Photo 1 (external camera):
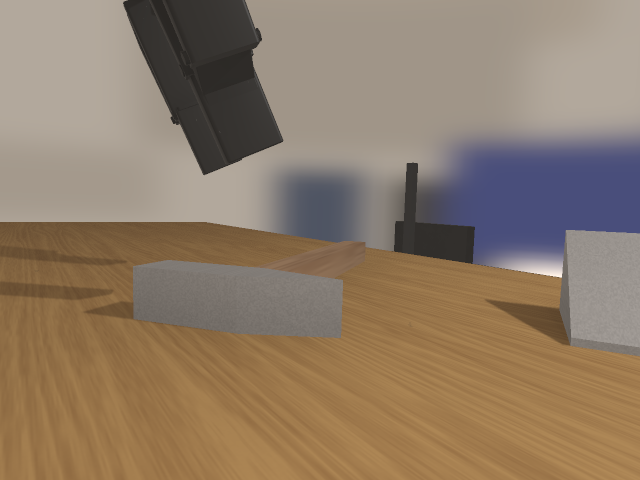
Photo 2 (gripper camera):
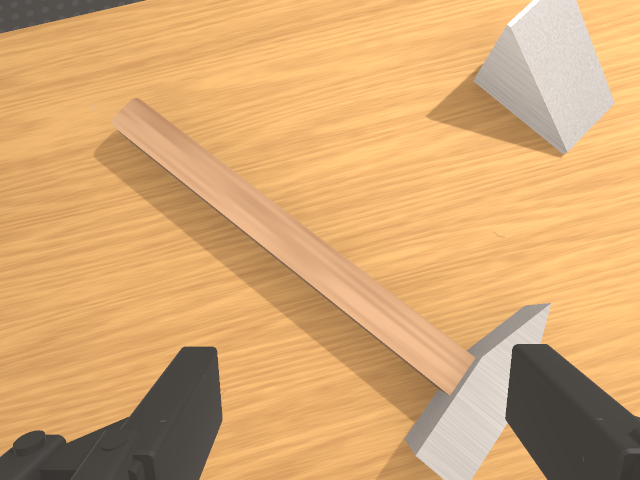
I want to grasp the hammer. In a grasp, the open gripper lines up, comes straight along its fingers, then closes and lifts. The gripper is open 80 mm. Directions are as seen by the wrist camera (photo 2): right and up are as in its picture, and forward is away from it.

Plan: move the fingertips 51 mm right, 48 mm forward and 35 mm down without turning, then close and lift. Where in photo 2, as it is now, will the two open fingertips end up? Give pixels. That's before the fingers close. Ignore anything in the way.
[376, 423] and [572, 422]

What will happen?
It's held firmly, and lifts cleanly.
